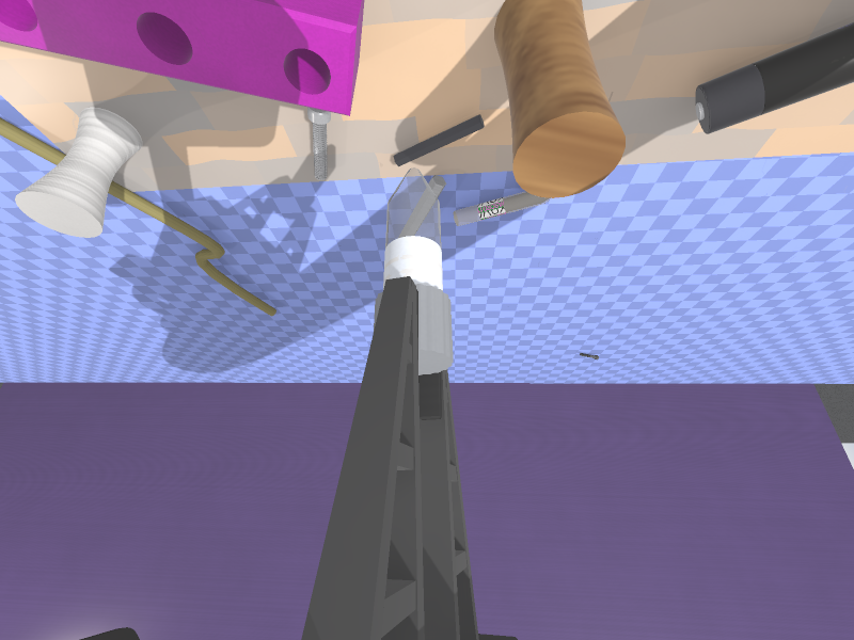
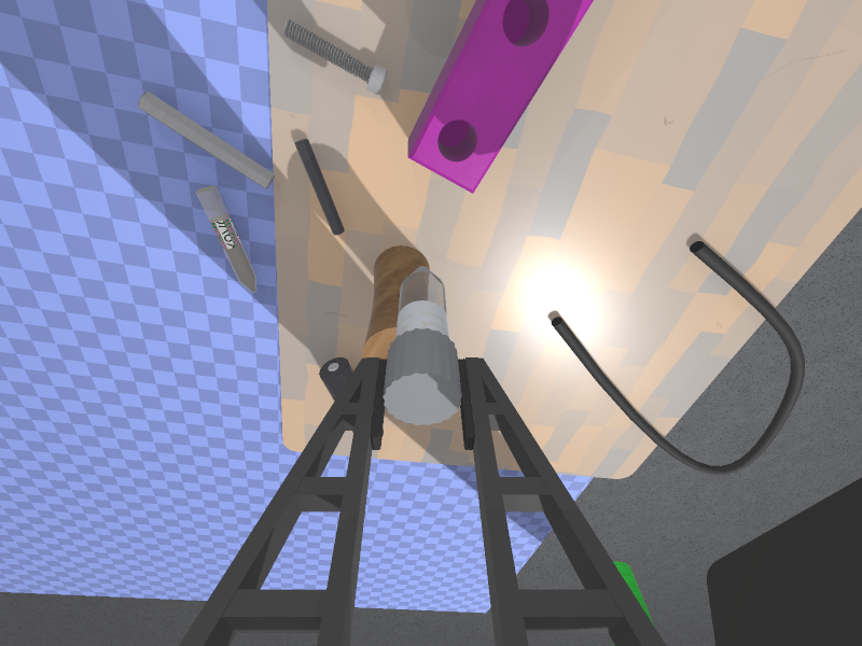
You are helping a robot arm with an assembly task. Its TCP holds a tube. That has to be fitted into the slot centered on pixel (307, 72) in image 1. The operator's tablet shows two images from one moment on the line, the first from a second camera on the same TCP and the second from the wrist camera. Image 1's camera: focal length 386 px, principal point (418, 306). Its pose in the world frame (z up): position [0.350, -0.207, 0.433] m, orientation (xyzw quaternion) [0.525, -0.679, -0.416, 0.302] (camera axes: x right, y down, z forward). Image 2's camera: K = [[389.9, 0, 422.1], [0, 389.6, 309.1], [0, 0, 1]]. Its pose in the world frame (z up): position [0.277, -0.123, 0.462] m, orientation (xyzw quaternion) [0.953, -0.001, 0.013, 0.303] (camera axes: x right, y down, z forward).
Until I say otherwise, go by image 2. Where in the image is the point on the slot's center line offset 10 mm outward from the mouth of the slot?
(460, 148)
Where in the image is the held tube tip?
(422, 270)
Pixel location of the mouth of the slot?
(457, 141)
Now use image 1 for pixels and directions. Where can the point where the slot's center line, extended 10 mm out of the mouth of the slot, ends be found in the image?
(301, 93)
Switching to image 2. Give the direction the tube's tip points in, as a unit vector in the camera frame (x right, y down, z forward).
[0.00, -0.59, 0.80]
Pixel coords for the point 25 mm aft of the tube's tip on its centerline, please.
(422, 319)
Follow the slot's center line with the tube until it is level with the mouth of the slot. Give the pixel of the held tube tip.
(420, 224)
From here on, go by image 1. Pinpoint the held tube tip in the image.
(413, 172)
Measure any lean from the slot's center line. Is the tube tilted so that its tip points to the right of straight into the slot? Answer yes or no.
no
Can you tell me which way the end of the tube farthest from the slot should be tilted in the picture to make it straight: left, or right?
Left
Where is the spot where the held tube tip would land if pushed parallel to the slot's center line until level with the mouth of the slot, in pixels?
(417, 88)
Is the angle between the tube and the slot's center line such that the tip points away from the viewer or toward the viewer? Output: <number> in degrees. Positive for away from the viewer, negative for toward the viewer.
-1
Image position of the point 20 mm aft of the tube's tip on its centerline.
(413, 233)
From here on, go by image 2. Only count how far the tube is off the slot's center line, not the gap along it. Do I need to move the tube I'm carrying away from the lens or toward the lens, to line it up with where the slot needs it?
I need to move it toward the lens.
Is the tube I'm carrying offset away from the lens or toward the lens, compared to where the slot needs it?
It's offset away from the lens.
